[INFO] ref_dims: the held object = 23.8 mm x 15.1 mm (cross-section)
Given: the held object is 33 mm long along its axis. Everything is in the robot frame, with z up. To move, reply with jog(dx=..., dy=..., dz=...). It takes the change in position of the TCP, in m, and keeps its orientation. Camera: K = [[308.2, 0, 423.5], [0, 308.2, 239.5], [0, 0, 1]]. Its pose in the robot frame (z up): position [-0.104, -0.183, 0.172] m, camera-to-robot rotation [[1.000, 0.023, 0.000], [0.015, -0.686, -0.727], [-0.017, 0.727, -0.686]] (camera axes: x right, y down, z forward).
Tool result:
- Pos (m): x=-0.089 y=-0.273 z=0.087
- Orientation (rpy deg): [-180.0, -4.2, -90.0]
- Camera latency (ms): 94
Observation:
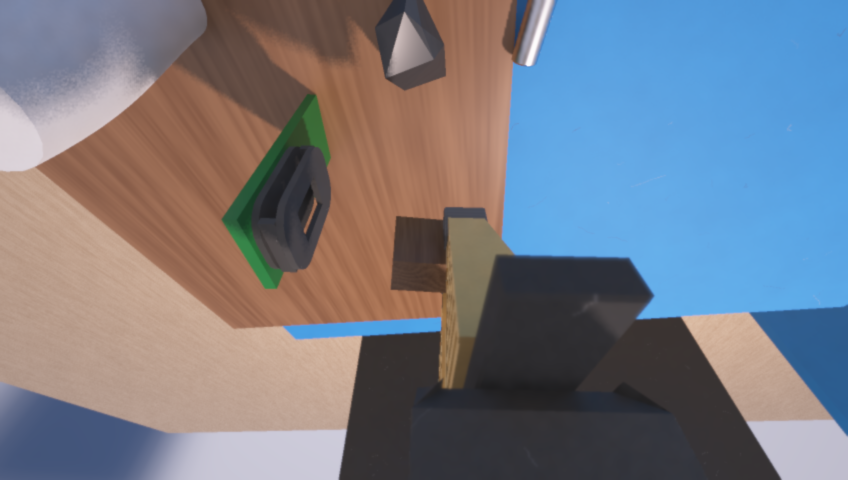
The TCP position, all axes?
x=-0.089 y=-0.273 z=0.087
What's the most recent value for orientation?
[-180.0, -4.2, -90.0]
